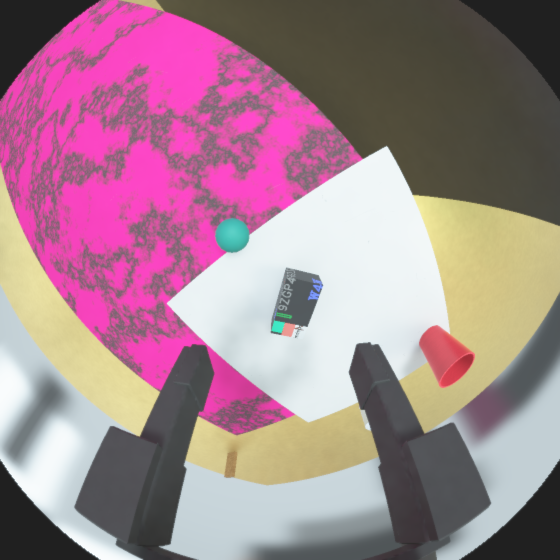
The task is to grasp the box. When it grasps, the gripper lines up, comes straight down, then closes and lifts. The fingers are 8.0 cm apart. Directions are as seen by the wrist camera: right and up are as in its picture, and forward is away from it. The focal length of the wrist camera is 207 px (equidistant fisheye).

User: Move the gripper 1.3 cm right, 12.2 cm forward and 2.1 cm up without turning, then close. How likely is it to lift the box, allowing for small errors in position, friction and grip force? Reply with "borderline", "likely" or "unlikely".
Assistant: likely
